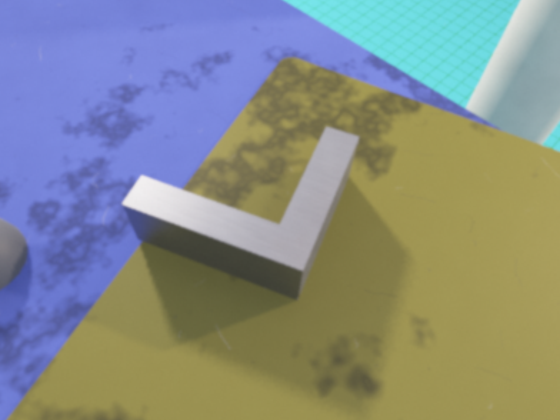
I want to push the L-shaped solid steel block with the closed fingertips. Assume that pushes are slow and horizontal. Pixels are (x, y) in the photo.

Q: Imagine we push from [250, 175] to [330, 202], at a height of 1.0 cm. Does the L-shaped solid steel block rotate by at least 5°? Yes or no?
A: Yes
